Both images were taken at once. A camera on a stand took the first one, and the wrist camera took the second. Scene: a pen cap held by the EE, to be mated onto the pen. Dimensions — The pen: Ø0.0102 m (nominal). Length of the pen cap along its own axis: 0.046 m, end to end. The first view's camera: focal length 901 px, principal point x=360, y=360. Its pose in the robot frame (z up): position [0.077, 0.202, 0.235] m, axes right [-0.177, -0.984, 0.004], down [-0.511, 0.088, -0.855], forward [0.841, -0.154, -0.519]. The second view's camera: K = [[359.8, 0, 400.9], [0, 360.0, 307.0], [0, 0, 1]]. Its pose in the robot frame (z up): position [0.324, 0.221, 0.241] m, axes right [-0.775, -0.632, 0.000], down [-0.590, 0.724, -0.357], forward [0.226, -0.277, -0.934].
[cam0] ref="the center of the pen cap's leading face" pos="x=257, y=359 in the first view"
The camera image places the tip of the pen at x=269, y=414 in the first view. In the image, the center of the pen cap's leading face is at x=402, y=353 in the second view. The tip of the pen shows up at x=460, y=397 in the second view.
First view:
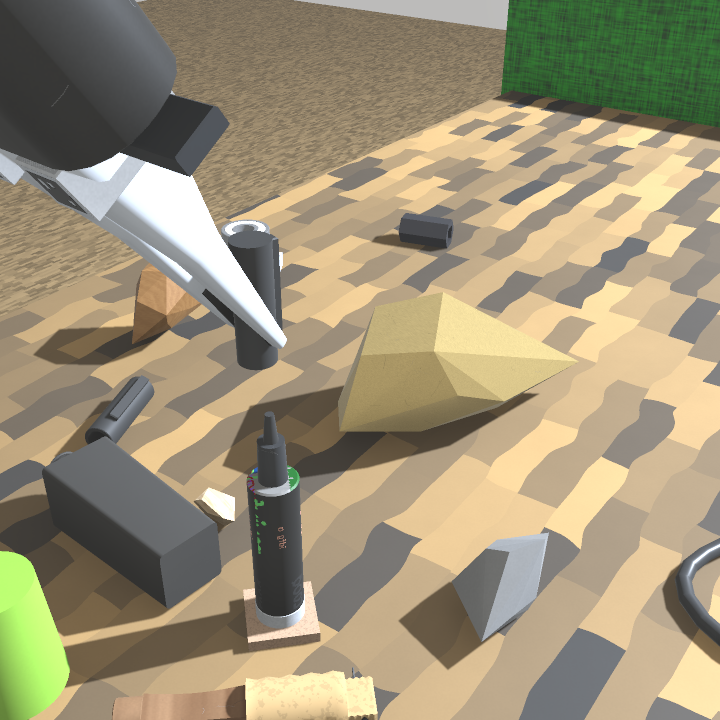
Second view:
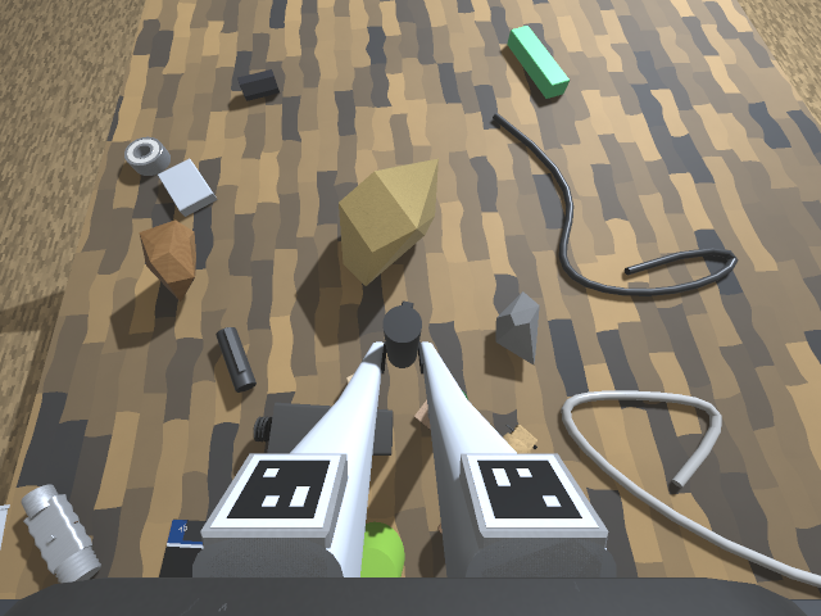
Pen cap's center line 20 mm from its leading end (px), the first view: x=254, y=309
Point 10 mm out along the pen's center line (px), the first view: x=267, y=387
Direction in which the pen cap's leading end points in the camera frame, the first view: [0.00, 0.85, 0.52]
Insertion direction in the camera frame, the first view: [0.00, 0.85, 0.52]
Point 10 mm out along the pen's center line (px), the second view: x=463, y=394
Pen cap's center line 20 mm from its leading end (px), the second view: x=402, y=342
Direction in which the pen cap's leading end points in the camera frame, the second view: [0.00, 0.36, 0.93]
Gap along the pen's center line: 0.2 mm
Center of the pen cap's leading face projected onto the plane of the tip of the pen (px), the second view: x=402, y=353
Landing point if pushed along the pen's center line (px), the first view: x=257, y=360
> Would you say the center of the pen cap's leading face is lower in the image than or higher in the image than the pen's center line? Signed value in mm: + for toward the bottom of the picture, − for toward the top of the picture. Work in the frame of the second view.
-20.6
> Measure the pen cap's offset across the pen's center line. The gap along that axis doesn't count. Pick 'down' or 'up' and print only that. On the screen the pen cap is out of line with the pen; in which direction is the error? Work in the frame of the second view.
up
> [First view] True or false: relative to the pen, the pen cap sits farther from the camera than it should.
True
